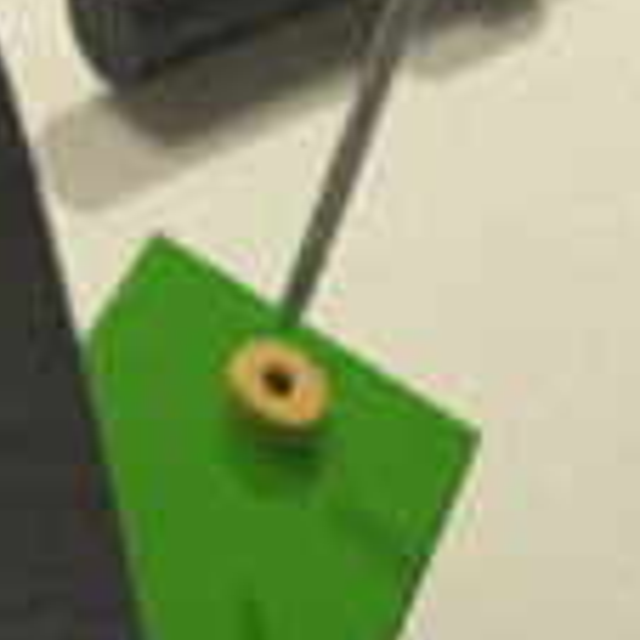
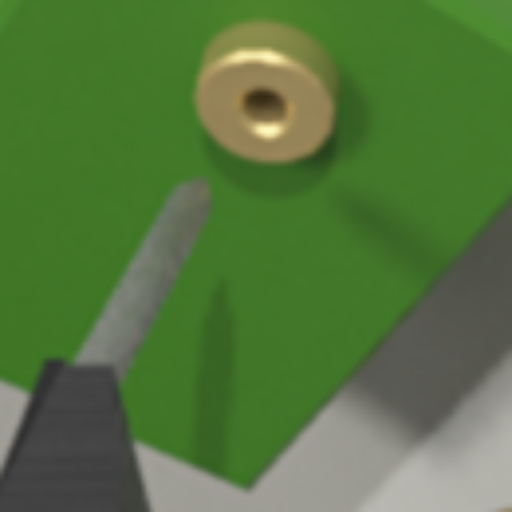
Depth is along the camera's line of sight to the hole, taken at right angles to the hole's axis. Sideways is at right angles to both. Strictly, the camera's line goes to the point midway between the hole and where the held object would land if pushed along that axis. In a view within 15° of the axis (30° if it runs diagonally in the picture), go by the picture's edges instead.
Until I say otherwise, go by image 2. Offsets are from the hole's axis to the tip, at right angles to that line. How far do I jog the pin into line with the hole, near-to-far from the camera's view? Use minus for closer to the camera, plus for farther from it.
-1.7 mm
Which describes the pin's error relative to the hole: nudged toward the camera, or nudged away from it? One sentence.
It's nudged away from the camera.
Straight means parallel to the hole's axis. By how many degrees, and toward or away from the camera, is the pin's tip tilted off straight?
17 degrees, away from the camera.
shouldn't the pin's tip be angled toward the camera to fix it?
yes
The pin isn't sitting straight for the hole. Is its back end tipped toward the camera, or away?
Toward
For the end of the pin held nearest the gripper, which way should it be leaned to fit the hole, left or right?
right
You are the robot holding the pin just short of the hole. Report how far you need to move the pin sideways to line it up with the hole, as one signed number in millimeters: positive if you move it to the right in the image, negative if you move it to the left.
+3.8 mm
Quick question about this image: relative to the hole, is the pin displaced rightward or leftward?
It's displaced leftward.
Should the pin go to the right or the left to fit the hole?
It should go to the right.
